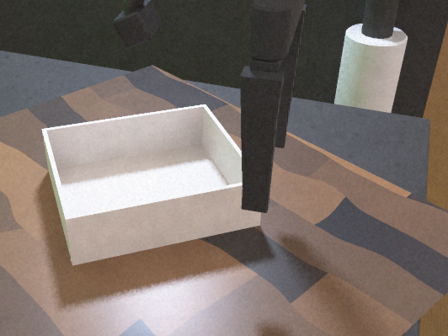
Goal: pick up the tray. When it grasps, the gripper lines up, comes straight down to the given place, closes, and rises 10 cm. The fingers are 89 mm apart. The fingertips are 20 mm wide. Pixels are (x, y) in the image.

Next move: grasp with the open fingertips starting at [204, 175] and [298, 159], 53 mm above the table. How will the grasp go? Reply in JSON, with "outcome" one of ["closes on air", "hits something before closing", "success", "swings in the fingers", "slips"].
{"outcome": "closes on air"}
